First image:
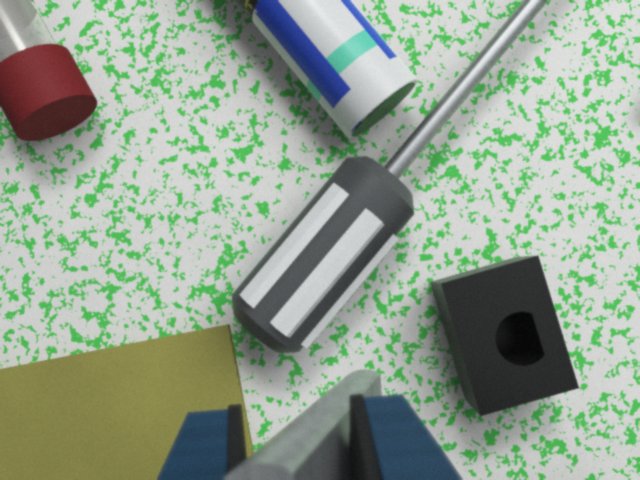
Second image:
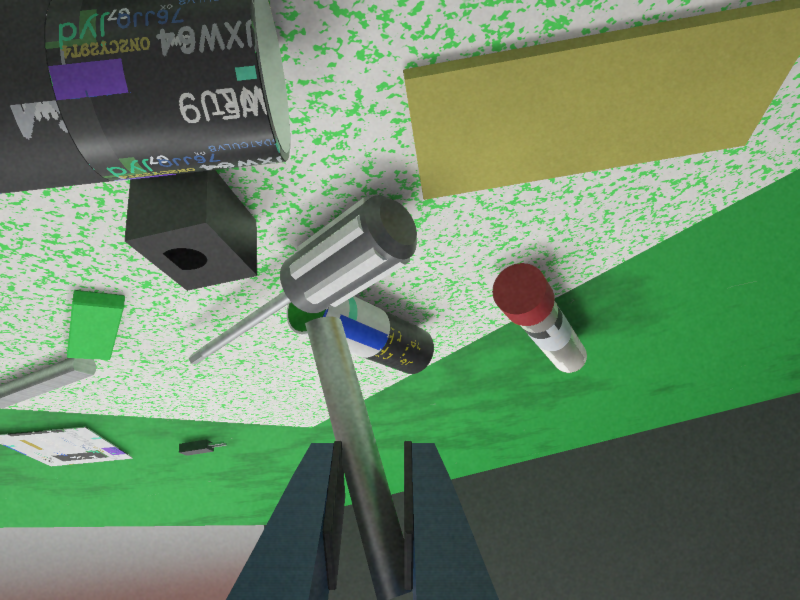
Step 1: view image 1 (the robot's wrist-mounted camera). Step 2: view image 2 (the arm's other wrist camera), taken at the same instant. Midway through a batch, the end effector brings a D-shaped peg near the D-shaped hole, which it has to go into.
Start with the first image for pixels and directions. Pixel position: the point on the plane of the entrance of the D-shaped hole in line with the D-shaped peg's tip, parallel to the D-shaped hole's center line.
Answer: (361, 376)
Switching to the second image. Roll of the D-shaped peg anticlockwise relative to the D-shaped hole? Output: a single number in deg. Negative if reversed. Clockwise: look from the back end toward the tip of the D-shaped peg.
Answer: -12
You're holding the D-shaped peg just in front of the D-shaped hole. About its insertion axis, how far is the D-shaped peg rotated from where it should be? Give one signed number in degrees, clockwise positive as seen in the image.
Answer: +12°
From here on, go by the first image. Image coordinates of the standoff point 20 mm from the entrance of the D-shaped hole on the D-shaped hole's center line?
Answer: (550, 349)
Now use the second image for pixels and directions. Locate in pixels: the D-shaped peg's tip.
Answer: (319, 327)
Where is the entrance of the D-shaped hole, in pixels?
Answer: (184, 259)
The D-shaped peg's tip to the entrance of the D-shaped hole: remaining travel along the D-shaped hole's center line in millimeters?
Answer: 27 mm
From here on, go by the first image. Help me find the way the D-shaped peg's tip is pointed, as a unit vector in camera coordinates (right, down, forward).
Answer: [0.22, 0.05, 0.98]
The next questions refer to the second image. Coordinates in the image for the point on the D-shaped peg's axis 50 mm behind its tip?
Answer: (376, 537)
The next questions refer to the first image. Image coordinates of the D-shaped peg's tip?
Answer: (365, 399)
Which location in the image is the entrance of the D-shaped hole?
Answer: (522, 338)
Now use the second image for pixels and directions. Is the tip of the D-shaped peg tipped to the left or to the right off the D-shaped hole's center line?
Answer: Left
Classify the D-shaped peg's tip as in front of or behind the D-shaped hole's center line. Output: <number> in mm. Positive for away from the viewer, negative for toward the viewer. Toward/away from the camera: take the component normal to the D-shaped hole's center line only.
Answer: -13
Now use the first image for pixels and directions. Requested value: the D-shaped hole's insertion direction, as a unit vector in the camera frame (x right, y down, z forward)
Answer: [0.03, 0.04, 1.00]
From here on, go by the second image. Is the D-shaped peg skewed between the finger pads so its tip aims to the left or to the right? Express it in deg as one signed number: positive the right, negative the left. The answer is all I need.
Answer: -17
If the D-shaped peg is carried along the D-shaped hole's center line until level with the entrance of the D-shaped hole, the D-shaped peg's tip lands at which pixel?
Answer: (314, 234)
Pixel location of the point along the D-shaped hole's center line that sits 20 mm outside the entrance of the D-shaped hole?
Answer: (181, 327)
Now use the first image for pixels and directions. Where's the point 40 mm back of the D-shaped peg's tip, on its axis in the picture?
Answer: (316, 458)
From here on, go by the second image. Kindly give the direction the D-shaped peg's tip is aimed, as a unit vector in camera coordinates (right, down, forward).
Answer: [-0.29, -0.87, 0.40]
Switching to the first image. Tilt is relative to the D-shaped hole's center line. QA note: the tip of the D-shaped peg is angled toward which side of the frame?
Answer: Right
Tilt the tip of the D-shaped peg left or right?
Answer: Left
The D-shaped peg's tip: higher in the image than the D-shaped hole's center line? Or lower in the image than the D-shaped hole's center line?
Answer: Lower
